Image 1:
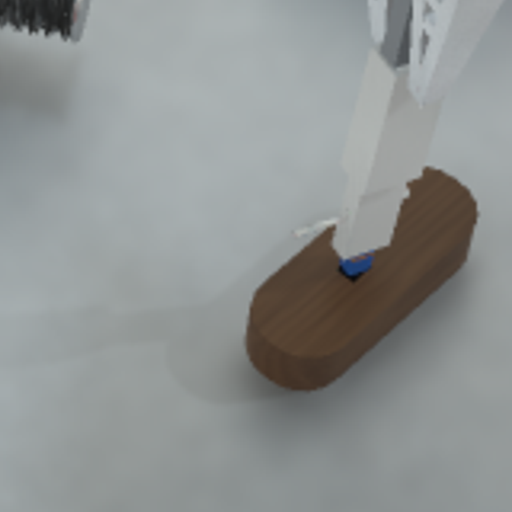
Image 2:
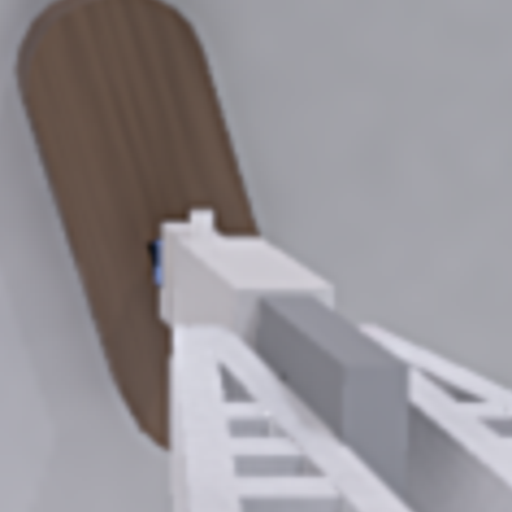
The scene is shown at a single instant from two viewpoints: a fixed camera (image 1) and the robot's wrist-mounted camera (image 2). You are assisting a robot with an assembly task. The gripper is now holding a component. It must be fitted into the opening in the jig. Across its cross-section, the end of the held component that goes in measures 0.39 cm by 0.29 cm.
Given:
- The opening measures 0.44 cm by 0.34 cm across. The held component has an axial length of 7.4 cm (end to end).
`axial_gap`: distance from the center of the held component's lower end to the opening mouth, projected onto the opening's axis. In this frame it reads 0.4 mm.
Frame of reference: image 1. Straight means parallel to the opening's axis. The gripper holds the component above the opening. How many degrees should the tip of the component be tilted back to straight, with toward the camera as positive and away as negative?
-5.1°
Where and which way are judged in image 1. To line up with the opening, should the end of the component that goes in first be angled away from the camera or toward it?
away
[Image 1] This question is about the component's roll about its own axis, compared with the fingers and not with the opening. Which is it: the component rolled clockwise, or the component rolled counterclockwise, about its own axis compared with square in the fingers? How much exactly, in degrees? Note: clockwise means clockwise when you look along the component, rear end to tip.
1.2 degrees counterclockwise
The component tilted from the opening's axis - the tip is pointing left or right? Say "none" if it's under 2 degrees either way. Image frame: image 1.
left
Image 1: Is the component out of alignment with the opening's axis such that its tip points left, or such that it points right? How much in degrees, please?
2.4 degrees left
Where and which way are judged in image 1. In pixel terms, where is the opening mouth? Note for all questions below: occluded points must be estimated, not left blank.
(354, 267)
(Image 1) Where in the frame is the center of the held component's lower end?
(354, 266)
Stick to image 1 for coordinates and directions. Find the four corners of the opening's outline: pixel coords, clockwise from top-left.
(336, 269), (354, 253), (371, 266), (353, 281)
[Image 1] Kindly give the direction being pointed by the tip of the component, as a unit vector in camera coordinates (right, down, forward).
[-0.08, 0.74, 0.67]
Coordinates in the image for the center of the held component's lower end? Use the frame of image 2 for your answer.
(172, 260)
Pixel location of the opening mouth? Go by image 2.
(171, 259)
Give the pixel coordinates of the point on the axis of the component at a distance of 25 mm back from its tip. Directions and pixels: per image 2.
(220, 304)
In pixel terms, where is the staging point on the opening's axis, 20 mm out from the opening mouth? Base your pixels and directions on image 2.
(217, 314)
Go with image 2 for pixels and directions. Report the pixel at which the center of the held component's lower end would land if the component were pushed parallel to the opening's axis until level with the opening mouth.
(171, 259)
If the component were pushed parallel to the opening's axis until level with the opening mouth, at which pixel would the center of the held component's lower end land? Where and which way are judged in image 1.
(354, 267)
